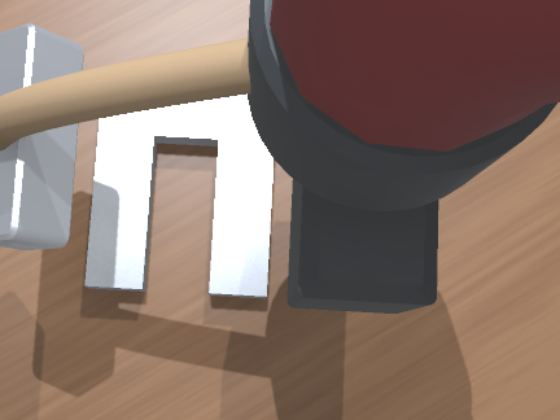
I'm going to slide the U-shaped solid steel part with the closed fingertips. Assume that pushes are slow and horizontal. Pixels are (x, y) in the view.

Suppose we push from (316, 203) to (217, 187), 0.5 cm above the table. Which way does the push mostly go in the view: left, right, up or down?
left

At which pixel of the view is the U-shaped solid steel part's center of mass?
(184, 178)

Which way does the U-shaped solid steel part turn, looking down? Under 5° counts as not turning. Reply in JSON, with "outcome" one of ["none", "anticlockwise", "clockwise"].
{"outcome": "none"}
